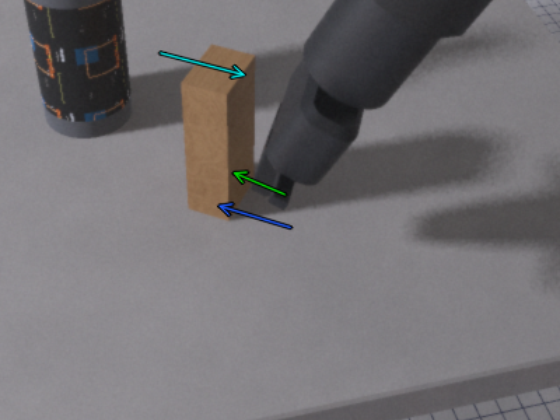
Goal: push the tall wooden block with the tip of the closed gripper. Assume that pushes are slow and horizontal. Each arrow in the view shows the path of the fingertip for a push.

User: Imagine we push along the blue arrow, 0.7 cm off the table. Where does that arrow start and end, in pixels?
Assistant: From (290, 227) to (220, 206)

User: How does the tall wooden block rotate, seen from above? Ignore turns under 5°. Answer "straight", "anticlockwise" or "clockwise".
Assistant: clockwise
